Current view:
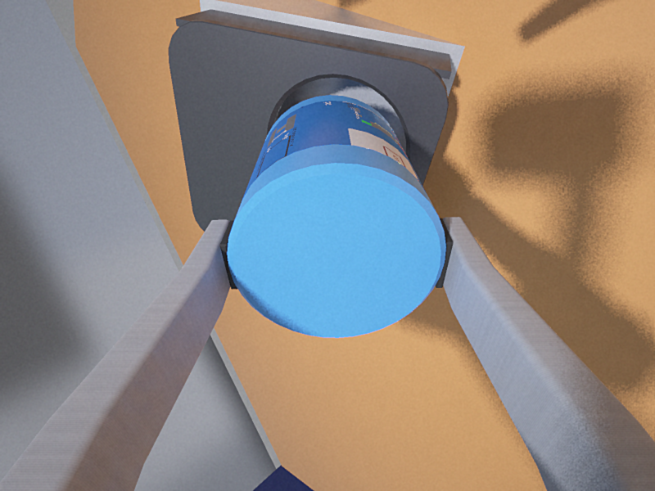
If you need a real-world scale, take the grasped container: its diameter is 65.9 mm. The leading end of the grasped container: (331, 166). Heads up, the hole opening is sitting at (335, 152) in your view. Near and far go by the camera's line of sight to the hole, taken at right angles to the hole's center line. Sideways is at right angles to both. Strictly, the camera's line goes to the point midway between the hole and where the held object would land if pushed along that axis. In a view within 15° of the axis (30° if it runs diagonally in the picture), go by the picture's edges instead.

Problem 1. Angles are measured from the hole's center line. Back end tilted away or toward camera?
toward

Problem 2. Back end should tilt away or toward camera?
away

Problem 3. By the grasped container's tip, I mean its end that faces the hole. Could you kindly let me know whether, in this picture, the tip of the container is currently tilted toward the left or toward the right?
The tip is tilted toward the left.

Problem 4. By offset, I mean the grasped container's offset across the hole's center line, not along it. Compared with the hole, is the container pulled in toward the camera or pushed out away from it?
Pushed out

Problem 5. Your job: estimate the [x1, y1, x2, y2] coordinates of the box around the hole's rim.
[271, 79, 405, 209]

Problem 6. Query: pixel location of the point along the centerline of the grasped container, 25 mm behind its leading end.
(332, 190)

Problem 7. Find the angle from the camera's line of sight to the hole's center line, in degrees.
27.6°

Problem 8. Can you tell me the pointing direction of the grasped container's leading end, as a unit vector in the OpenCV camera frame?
[-0.01, -0.58, 0.82]

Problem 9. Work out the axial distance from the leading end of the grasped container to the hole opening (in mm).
8 mm

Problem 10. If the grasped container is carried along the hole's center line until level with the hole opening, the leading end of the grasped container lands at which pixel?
(334, 159)

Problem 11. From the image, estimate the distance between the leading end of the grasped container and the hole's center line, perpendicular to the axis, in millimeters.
4 mm
